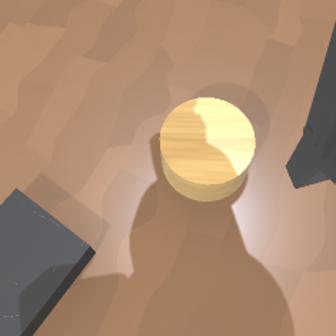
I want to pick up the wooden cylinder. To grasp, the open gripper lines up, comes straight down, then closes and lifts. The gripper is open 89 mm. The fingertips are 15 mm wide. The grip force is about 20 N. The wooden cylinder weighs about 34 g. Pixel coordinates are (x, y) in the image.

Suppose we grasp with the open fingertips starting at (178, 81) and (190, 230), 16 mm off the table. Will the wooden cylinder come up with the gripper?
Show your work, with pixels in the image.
Way in: clear.
The fingers overlap it by 12 mm from their tips.
Width at the pads: 49 mm
Once gripped, the pads press on it about 10° from head-on.
Weight: about 34 g
Center of mass: (206, 149), 12 mm horizontally from the middle of where it's gripped
The pads can hold that.
Answer: Yes
